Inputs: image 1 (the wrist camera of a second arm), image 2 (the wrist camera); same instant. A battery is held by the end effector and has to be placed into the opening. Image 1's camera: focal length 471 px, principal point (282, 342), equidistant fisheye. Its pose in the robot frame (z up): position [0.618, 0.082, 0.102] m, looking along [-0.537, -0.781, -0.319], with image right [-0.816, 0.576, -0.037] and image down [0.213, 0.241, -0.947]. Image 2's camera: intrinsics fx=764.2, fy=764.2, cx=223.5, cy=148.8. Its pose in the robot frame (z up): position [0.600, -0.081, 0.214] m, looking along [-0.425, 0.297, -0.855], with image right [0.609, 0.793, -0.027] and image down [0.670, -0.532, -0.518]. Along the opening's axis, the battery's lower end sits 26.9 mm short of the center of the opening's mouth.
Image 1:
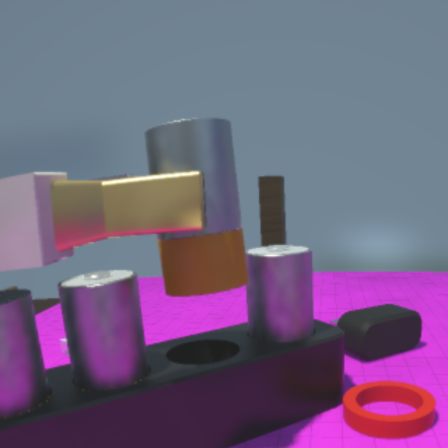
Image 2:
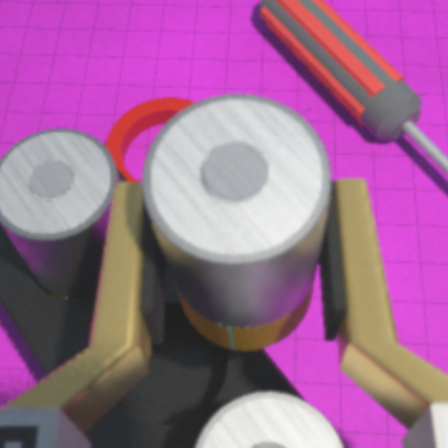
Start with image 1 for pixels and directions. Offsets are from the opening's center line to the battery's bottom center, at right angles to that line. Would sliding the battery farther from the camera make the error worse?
No

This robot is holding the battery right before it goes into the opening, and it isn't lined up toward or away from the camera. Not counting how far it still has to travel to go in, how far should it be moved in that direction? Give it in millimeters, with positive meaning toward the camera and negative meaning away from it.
-19 mm

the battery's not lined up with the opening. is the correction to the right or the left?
to the left

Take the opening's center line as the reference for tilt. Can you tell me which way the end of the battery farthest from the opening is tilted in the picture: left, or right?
Left

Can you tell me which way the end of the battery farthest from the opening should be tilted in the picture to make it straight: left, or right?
Right

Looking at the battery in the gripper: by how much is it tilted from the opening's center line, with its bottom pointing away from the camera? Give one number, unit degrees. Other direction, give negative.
-2
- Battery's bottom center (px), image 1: (207, 287)
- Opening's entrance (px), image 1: (202, 351)
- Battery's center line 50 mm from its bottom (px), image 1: (187, 126)
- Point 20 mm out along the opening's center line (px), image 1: (197, 297)
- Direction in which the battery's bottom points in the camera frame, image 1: [0.10, 0.95, 0.29]
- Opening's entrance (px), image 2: (166, 361)
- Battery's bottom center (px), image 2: (246, 283)
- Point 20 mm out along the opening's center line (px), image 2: (157, 332)
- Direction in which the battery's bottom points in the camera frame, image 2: [0.05, 0.46, 0.89]
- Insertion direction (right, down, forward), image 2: [0.03, 0.52, 0.85]
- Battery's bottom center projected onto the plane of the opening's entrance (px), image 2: (246, 327)
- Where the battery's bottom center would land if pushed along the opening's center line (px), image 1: (214, 369)
